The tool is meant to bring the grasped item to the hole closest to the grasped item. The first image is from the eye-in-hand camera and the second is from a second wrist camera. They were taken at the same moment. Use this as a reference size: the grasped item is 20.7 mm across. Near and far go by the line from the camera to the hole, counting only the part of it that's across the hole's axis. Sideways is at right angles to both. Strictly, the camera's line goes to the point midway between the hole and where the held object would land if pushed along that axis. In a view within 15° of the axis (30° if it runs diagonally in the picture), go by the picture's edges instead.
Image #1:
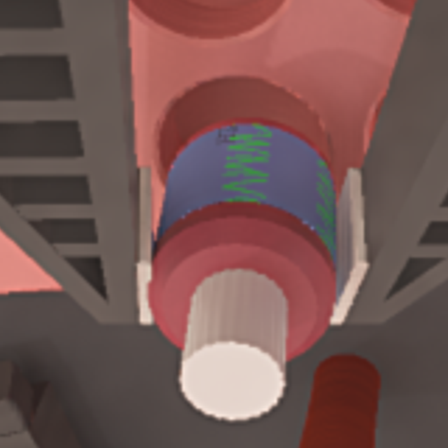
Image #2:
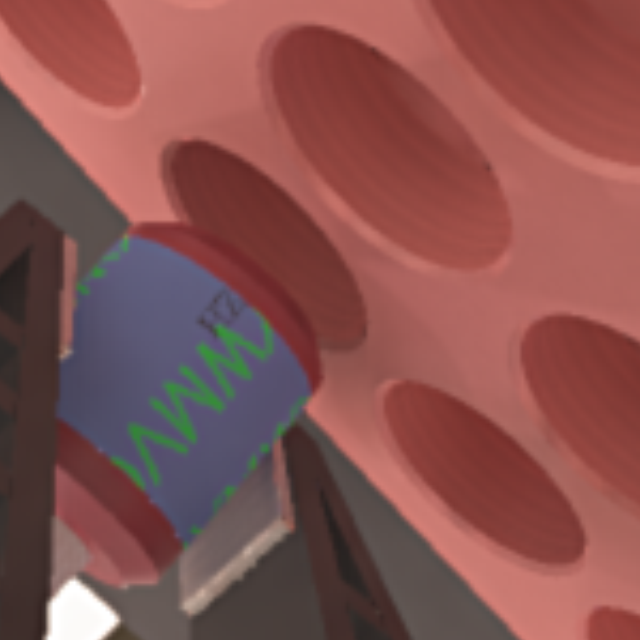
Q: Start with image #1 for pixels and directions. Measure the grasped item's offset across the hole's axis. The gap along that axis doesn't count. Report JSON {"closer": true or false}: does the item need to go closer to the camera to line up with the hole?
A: {"closer": true}

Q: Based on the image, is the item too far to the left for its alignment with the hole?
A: No

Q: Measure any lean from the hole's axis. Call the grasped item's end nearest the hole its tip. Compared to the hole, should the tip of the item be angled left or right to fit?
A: Right.

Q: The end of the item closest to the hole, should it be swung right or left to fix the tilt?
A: It should be swung right.
